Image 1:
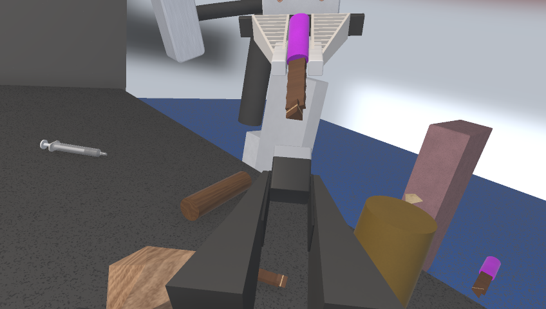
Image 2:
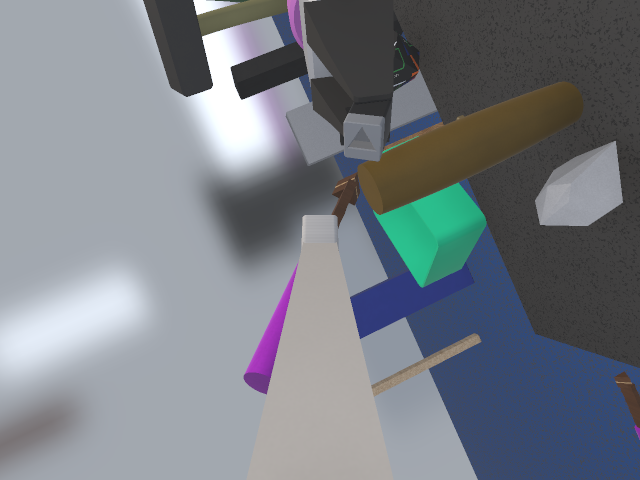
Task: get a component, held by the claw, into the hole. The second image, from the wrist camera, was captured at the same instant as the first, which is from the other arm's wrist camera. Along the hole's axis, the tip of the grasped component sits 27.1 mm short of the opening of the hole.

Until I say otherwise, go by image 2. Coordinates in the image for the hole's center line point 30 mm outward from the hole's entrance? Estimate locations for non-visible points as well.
[344, 184]

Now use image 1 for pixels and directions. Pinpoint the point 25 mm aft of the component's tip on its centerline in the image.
[296, 84]

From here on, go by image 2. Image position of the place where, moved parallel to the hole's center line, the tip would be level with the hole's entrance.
[367, 143]

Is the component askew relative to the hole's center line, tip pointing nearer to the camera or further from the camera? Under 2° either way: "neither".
neither

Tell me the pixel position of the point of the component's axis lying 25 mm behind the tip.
[333, 223]

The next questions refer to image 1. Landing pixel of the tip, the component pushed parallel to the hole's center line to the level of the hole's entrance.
[292, 156]

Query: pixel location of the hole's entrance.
[292, 154]

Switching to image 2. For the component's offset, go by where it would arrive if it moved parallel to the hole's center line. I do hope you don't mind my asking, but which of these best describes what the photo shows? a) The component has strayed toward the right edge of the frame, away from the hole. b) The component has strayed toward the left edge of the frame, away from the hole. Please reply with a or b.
a

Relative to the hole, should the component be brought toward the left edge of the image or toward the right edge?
It should be brought toward the left edge.

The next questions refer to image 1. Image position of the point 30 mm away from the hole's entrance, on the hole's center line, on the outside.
[295, 110]

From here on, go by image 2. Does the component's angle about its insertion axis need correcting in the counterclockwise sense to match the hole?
Yes.

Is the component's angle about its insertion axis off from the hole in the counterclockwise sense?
No.

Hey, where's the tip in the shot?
[352, 181]

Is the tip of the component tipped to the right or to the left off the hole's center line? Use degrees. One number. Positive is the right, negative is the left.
1

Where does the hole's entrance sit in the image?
[361, 142]

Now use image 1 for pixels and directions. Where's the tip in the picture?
[295, 116]
